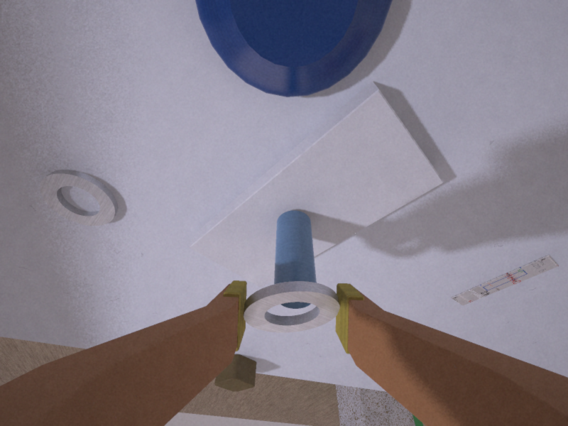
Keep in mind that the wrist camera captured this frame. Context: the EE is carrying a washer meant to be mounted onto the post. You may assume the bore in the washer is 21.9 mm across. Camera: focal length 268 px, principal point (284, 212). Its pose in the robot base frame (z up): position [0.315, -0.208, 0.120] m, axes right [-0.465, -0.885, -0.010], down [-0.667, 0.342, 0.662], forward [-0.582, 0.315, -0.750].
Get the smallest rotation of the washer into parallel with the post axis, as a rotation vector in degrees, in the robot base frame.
[-2, 7, 0]
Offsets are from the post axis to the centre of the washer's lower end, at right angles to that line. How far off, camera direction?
2.0 mm too close to the camera.
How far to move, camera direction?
2.0 mm away from the camera.
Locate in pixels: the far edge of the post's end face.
(295, 308)
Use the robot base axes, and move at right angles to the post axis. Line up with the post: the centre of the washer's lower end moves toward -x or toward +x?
-x
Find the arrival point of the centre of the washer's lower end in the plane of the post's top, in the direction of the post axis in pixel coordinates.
(291, 297)
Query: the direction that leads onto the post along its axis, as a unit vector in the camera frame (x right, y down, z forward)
[0.01, -0.66, 0.75]
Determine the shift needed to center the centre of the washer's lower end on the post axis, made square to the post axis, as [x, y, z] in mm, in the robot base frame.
[-2.6, -0.8, 0.0]
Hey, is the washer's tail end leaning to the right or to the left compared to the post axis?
right
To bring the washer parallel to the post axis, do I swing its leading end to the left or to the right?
right
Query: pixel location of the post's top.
(295, 299)
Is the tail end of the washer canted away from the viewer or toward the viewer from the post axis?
away
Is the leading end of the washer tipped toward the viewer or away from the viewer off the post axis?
toward
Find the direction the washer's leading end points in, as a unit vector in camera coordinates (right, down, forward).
[-0.08, -0.72, 0.69]
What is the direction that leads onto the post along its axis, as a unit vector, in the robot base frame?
[0.00, 0.00, -1.00]
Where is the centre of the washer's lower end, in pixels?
(291, 304)
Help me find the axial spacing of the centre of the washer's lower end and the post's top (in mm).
3.4
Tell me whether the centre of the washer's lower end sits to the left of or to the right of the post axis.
left
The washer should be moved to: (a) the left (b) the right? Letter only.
b
